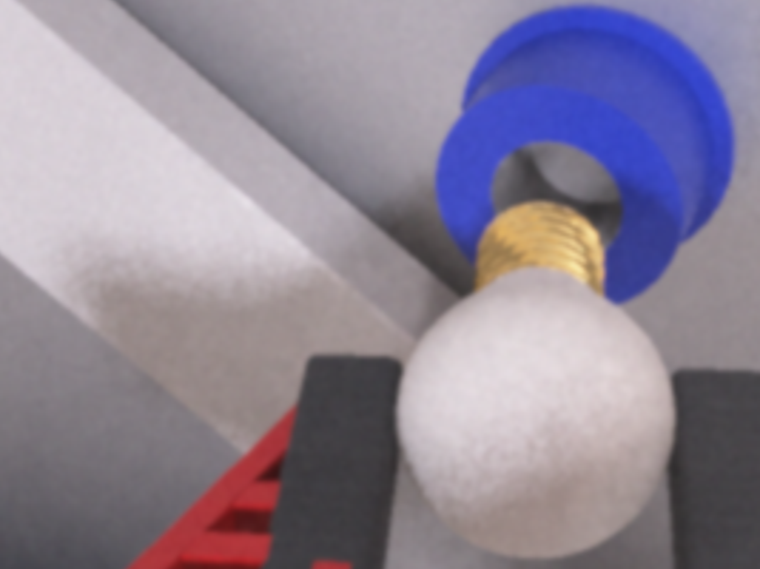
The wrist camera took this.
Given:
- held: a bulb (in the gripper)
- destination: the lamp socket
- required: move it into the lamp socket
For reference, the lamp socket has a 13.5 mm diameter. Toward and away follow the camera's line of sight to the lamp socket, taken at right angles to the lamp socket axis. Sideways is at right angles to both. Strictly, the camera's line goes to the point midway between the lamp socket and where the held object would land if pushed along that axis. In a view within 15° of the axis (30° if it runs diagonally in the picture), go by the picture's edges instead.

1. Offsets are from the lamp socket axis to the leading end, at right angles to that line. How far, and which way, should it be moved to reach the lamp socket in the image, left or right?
1.2 mm left
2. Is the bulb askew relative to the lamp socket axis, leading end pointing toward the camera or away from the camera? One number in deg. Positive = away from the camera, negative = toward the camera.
8
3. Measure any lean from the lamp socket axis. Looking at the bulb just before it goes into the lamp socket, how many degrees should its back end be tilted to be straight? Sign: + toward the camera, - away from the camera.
-8°
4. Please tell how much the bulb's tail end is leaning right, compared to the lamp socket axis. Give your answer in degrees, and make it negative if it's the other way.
14
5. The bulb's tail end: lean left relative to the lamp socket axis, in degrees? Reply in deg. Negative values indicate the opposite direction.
-14
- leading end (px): [540, 253]
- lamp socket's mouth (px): [556, 202]
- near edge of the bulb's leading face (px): [566, 205]
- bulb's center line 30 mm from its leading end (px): [533, 449]
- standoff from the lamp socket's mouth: 0.0079 m
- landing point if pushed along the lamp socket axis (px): [564, 212]
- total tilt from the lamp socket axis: 17°
